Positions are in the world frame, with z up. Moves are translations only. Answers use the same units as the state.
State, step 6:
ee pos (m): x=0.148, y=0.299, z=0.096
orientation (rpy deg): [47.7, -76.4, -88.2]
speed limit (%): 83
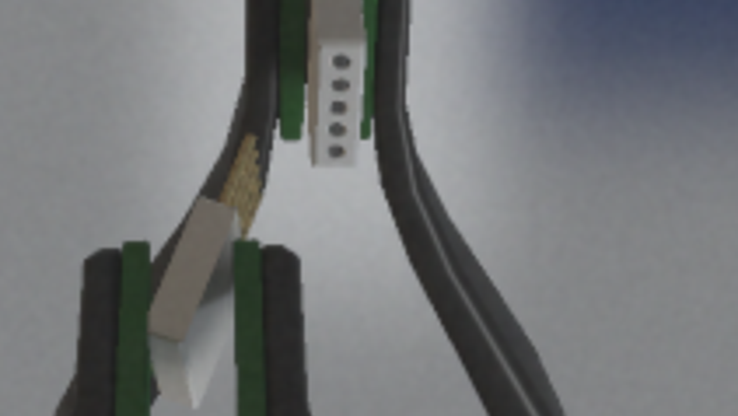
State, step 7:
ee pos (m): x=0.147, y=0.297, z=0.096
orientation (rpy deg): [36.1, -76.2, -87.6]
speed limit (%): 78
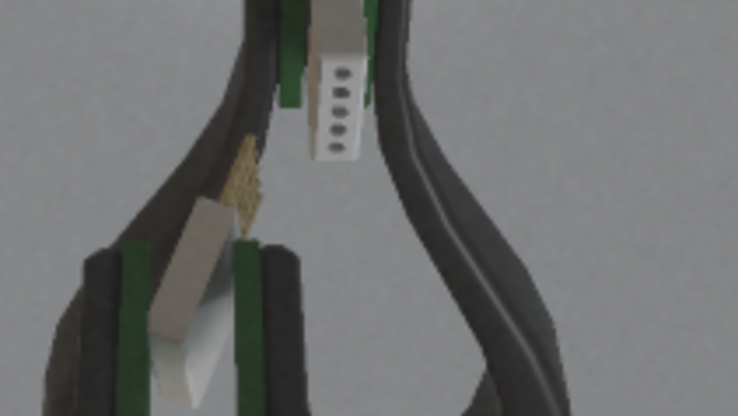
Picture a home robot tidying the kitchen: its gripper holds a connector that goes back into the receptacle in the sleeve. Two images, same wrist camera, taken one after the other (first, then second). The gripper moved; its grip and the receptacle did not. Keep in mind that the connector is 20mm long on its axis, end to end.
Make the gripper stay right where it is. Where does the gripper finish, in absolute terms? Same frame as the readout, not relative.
x=0.147, y=0.297, z=0.096
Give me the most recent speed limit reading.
78%
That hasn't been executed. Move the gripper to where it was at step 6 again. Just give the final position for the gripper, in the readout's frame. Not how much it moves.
x=0.148, y=0.299, z=0.096
